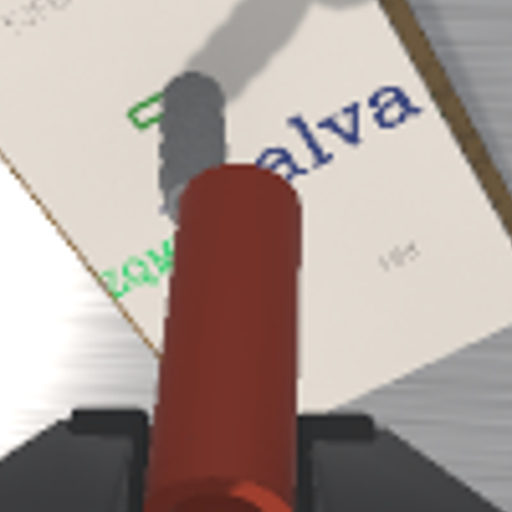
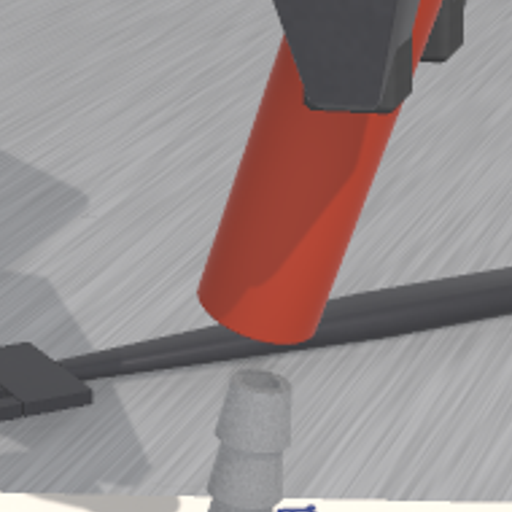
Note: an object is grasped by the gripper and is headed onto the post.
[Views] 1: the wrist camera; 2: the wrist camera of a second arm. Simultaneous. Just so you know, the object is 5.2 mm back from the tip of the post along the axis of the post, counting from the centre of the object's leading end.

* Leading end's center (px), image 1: (240, 208)
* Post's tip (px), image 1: (194, 205)
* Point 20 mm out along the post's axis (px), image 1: (196, 317)
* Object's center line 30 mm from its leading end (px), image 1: (223, 451)
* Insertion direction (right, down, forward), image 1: [-0.03, -0.57, 0.82]
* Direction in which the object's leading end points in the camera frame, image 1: [0.05, -0.72, 0.69]
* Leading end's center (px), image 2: (256, 311)
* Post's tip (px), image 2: (261, 381)
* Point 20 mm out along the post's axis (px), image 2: (291, 178)
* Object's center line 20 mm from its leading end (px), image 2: (323, 124)
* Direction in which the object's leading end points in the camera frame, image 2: [-0.30, 0.75, 0.59]
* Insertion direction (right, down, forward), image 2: [-0.13, 0.86, 0.49]
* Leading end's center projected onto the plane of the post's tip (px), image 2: (248, 361)
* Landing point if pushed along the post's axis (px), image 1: (238, 182)
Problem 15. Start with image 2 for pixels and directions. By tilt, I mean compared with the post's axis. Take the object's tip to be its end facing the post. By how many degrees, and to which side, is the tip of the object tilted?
10° to the left
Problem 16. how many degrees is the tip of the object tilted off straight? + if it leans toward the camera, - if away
-8°
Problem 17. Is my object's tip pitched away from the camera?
Yes.
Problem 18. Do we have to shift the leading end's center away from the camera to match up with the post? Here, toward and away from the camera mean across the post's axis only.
No
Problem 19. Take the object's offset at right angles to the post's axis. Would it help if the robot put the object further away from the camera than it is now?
No
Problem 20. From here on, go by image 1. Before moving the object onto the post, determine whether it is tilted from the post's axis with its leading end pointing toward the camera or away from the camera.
Toward
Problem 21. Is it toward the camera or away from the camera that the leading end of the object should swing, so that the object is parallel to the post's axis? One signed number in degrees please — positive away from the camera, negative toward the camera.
12
